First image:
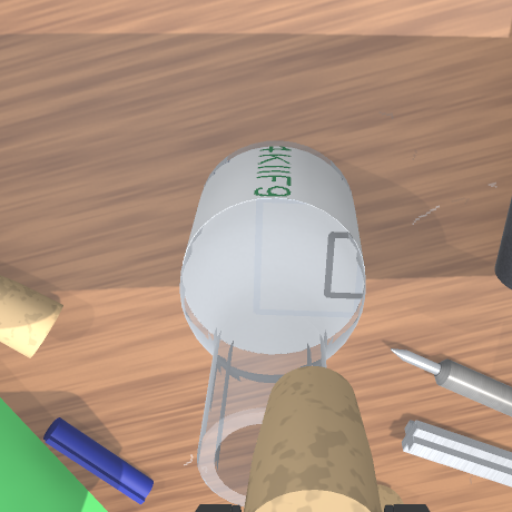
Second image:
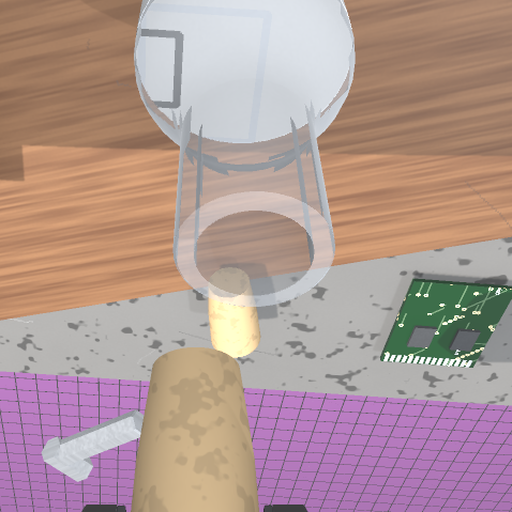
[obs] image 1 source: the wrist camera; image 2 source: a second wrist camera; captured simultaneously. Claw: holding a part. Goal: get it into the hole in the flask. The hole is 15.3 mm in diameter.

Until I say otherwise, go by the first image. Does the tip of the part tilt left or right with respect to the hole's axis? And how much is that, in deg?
1 degree right
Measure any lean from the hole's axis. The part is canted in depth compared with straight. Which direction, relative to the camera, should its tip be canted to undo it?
Toward the camera
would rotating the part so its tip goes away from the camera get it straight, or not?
no
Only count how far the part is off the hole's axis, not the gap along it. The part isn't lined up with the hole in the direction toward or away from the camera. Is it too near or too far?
Too near
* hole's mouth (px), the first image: (264,462)
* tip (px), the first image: (312,403)
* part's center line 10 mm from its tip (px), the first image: (312,452)
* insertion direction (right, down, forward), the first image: [-0.03, -0.42, 0.91]
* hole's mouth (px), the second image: (253,255)
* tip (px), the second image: (196,370)
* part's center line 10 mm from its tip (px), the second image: (195,441)
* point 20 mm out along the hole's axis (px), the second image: (260,389)
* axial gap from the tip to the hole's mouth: 5.9 mm
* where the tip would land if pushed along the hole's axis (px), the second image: (197,336)
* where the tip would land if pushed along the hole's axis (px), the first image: (311,375)
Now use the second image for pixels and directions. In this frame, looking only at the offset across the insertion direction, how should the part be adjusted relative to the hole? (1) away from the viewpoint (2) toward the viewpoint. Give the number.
2
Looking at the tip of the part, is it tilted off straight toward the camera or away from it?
Toward
